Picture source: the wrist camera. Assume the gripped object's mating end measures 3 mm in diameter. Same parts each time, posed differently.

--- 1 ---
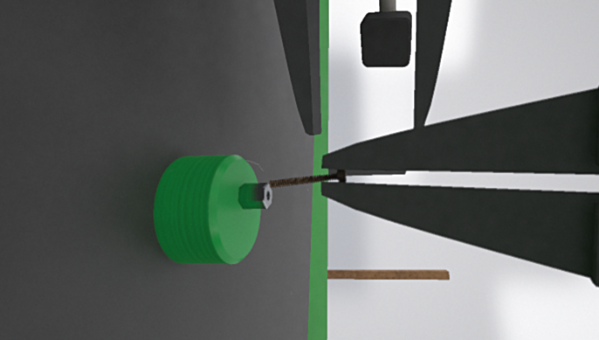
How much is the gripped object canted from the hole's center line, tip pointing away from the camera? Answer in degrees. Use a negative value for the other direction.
-5
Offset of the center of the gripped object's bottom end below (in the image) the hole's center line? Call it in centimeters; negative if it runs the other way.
-0.4
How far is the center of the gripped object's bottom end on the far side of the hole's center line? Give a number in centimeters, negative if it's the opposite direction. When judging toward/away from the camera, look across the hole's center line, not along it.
-0.3
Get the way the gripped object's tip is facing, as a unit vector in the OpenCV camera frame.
[-0.99, 0.12, -0.01]

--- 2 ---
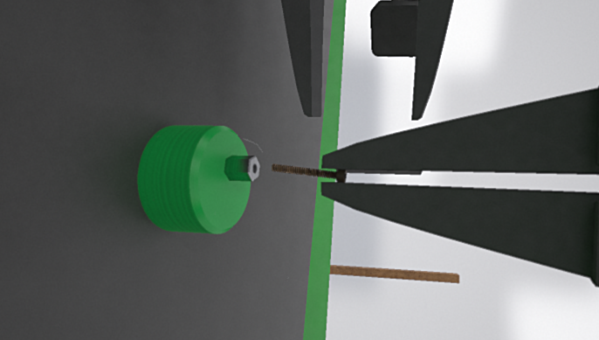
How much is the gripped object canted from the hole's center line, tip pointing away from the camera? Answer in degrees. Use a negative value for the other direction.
0
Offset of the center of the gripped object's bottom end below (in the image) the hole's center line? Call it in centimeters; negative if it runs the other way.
-0.1
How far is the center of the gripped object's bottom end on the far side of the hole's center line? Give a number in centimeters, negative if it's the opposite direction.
+0.1
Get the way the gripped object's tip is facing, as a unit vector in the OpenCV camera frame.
[-0.98, -0.12, 0.13]

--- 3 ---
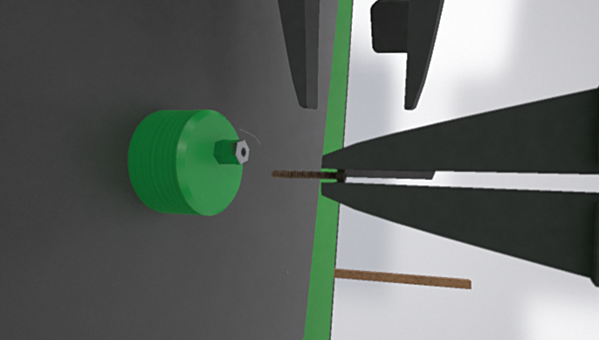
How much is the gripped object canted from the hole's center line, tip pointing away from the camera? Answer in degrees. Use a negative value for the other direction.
0
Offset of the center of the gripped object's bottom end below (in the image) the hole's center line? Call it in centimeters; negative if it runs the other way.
+0.8
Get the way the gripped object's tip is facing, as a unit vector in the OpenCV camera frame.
[-0.99, -0.03, 0.17]

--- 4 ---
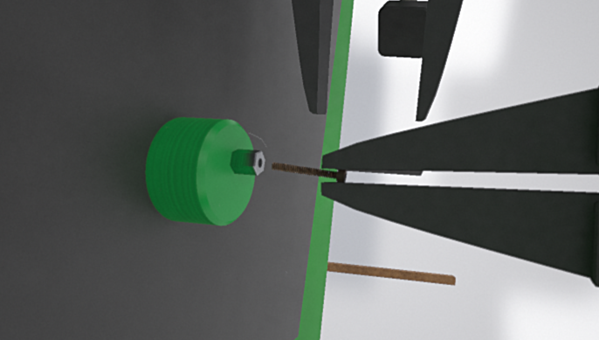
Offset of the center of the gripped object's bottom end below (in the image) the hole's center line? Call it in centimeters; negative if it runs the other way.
+0.1
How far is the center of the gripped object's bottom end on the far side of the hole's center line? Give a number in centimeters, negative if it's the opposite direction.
-0.1
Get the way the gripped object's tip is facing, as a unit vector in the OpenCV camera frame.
[-0.98, -0.14, 0.13]
